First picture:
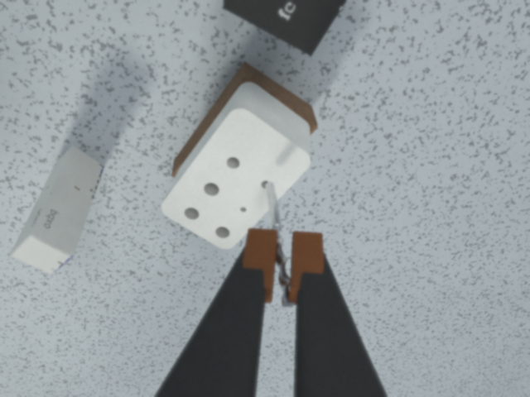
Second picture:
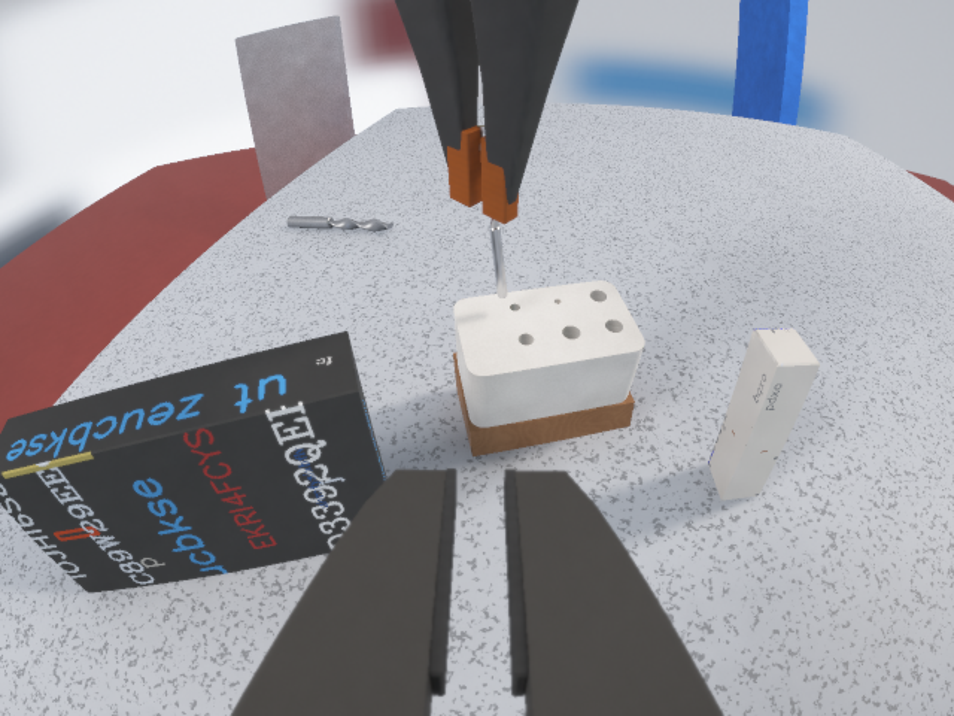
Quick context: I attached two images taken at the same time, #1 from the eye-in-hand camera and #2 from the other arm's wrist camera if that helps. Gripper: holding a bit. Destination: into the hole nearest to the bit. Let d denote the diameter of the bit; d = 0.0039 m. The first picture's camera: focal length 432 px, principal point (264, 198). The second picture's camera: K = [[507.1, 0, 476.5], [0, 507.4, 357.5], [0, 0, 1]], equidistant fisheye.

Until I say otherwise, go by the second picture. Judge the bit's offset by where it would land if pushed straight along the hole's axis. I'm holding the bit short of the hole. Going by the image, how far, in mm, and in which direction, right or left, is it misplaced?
4.8 mm, left
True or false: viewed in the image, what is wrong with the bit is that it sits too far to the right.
False
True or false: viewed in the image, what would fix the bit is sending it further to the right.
True
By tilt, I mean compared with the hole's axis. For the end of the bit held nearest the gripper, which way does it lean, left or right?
left
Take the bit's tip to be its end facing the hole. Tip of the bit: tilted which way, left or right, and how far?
6° to the right
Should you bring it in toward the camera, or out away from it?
Out away from it
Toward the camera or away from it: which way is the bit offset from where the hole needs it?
Toward
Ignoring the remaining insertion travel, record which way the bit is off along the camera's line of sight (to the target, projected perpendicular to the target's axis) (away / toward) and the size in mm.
Toward, 2.0 mm
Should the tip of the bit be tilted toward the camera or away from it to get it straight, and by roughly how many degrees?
Away from the camera, 6°
